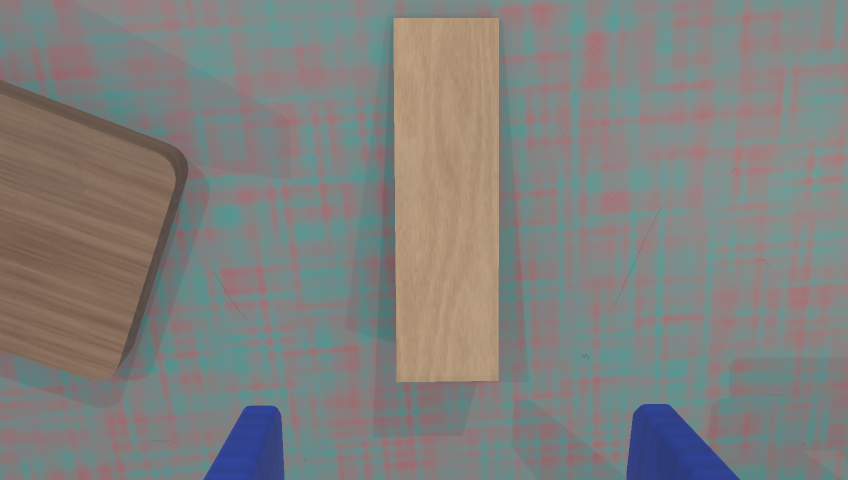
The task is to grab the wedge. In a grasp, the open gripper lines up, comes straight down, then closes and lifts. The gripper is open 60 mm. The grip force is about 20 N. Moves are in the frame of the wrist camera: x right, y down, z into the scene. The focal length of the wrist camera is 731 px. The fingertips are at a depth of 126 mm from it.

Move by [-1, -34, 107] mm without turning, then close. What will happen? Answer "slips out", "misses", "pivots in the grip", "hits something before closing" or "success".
success

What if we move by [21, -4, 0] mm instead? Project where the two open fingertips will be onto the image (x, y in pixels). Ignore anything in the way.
[407, 422] and [752, 421]

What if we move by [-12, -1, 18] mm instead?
[239, 417] and [543, 416]

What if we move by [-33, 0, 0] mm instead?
[91, 447] and [441, 445]

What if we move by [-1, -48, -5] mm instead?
[269, 166] and [631, 168]
